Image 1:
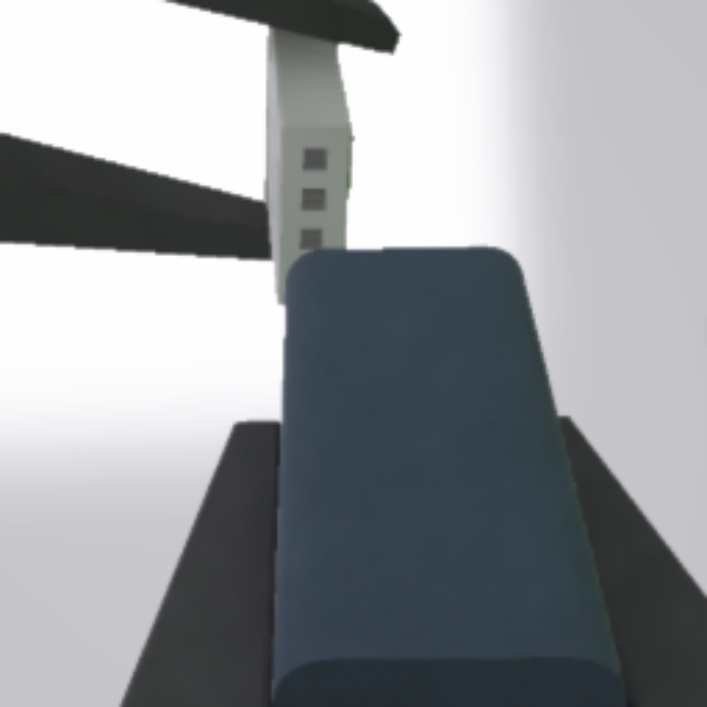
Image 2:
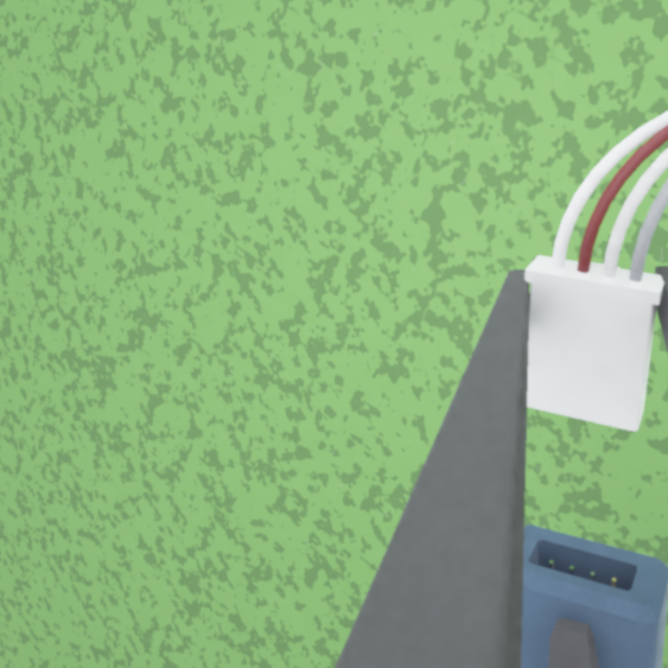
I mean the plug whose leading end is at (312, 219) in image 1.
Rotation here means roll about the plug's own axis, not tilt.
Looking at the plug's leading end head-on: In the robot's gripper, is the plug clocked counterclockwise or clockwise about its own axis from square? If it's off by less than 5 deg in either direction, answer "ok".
counterclockwise

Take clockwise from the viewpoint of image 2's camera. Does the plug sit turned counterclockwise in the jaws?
no

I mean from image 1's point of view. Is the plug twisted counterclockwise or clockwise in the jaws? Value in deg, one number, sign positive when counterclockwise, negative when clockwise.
16

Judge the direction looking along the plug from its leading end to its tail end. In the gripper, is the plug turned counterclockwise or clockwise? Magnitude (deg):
counterclockwise, 16 deg
